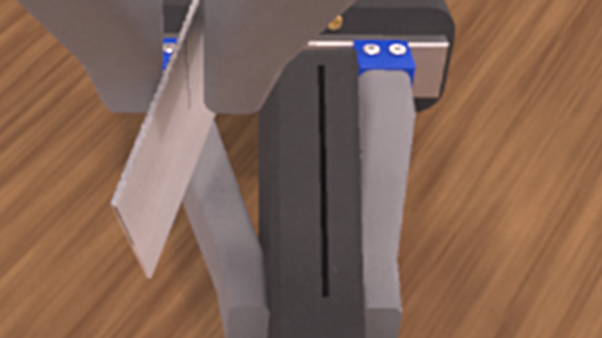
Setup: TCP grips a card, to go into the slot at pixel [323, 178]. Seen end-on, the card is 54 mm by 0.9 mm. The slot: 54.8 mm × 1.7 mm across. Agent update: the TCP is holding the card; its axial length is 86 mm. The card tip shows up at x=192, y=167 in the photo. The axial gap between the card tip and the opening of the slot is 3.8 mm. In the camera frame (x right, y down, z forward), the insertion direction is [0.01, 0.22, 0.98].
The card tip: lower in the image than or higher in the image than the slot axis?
Higher
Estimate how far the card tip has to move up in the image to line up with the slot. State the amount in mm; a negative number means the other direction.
-1.7
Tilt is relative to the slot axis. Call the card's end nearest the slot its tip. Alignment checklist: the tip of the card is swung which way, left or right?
right
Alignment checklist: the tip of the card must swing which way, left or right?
left
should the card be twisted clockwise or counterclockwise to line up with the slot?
counterclockwise
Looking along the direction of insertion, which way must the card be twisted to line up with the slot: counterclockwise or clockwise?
counterclockwise
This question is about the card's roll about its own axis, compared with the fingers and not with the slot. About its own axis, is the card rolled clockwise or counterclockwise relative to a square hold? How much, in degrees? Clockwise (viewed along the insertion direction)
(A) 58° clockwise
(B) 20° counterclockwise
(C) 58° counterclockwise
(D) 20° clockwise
D
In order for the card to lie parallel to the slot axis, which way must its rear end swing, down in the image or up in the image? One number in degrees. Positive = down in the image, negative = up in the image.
-1
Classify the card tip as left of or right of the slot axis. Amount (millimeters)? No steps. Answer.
Left, 30.1 mm
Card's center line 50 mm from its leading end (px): x=187, y=105
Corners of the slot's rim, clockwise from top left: x=317, y=67, x=324, y=67, x=329, y=294, x=321, y=294
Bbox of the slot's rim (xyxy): [317, 67, 329, 294]
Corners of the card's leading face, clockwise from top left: x=230, y=66, x=233, y=67, x=152, y=273, x=149, y=271
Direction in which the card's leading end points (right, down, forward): [0.04, 0.20, 0.98]
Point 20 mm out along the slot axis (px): x=336, y=156
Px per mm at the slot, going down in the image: 4.2
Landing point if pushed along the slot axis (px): x=192, y=171
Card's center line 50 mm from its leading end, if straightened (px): x=195, y=101
